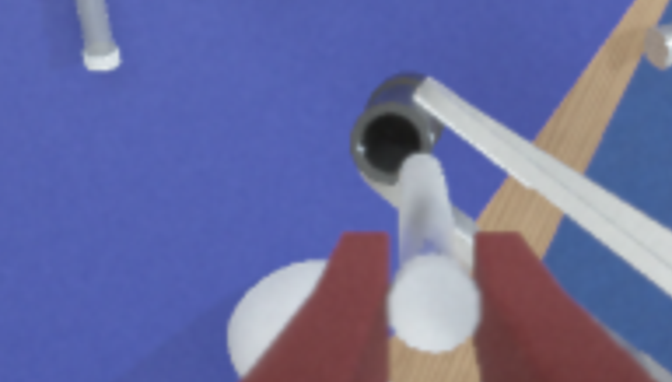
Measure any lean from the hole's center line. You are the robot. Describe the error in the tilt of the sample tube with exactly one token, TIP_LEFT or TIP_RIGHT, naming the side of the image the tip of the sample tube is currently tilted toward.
TIP_LEFT
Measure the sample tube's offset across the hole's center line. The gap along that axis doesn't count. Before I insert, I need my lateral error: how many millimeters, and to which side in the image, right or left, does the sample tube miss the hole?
7.1 mm, right
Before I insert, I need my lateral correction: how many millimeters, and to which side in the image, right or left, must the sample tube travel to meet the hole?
7.1 mm, left
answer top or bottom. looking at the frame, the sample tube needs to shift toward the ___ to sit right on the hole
top
